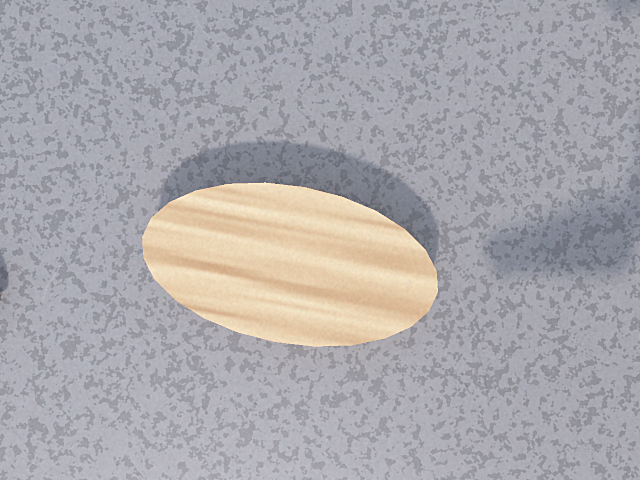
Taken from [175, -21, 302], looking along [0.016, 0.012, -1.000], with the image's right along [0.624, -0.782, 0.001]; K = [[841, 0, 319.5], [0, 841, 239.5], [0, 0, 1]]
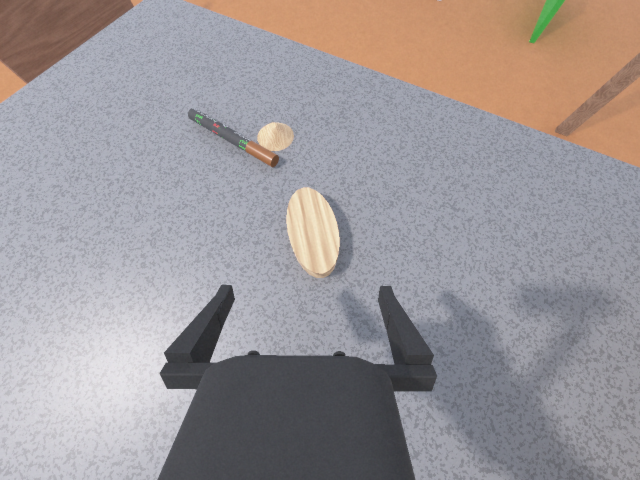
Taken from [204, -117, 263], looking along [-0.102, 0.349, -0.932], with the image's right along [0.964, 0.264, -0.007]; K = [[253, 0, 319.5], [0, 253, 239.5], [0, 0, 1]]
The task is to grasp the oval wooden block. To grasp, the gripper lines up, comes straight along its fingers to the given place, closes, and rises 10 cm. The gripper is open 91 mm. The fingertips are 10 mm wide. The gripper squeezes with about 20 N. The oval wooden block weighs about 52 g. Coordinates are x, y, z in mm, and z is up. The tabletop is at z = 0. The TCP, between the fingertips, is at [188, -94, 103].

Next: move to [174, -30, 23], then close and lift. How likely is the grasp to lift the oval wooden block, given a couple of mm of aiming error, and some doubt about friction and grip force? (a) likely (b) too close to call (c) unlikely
b

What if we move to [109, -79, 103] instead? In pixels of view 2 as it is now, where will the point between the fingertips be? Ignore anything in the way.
[201, 241]

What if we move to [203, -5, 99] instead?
[359, 185]
